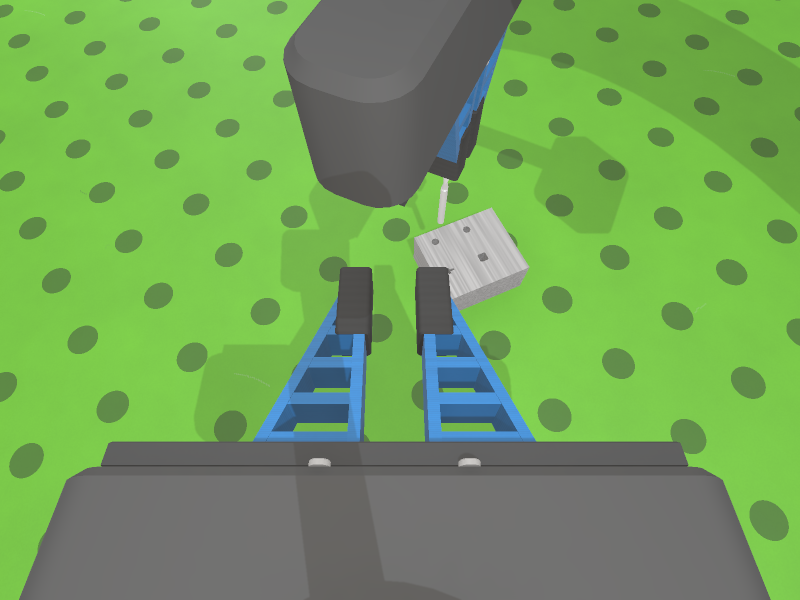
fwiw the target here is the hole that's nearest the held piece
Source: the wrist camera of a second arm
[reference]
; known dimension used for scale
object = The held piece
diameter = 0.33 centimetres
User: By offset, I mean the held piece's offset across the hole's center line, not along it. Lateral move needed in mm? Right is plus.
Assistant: -1.5 mm
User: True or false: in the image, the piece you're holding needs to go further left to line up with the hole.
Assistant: True
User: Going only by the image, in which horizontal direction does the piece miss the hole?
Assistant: Rightward
